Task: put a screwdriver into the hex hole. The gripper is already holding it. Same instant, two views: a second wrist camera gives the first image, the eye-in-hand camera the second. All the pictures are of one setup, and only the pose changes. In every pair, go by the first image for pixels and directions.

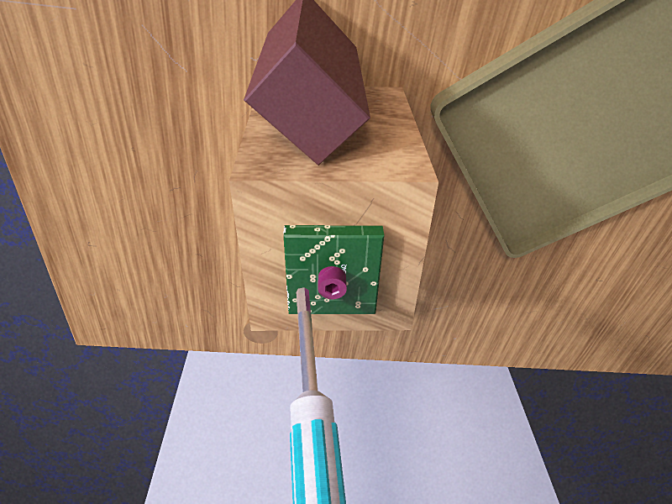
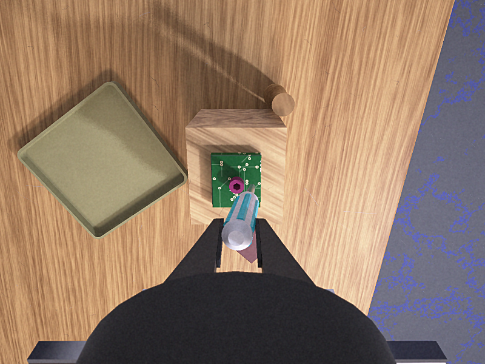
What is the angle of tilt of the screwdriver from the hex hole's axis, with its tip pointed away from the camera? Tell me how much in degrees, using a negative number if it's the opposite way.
-9
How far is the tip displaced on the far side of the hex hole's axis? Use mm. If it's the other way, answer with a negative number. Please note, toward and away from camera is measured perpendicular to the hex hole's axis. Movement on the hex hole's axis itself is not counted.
+0.4
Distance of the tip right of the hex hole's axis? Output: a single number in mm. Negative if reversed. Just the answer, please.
-10.5
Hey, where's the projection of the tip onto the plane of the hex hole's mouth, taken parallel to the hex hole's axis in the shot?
(302, 289)

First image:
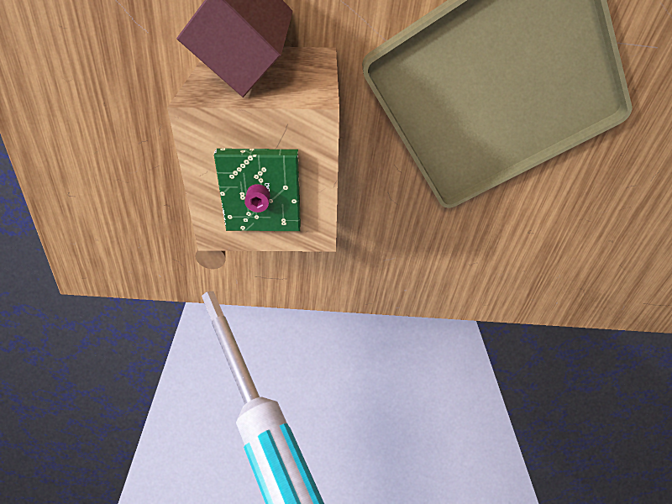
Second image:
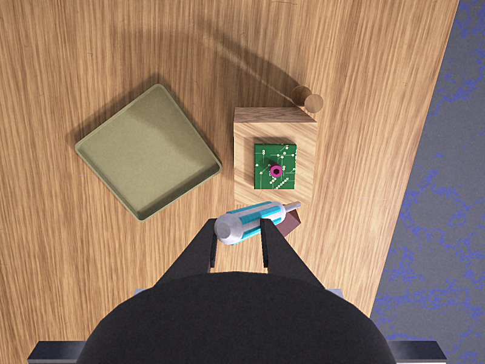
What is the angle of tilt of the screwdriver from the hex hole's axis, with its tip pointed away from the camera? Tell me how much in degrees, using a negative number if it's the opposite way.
-8
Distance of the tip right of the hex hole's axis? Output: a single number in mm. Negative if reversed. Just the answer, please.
-8.7
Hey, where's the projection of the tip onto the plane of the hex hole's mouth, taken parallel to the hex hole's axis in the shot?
(236, 197)
